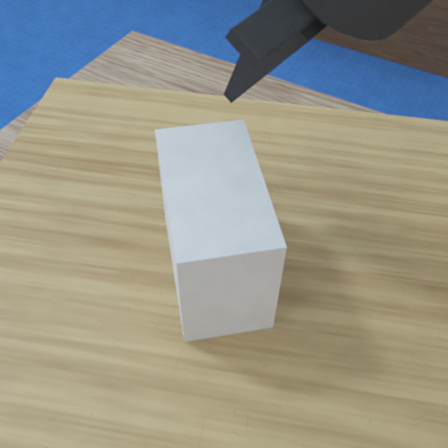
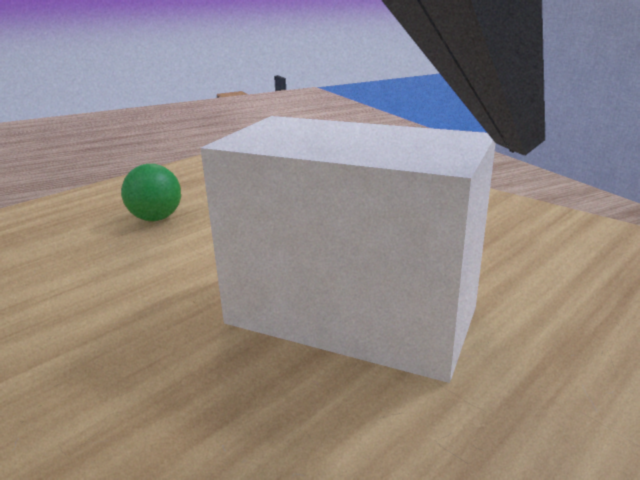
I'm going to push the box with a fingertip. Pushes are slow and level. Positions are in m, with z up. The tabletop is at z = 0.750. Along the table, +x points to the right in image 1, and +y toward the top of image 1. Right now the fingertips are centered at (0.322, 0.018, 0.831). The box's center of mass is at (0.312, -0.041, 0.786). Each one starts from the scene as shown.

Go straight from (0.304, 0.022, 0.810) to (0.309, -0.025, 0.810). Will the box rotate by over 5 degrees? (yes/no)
no

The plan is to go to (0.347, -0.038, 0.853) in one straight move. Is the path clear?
Yes.

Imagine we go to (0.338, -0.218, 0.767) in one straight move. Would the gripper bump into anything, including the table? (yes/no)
yes

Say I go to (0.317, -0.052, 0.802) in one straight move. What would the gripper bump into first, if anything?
The box

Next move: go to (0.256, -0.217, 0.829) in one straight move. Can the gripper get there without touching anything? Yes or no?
Yes
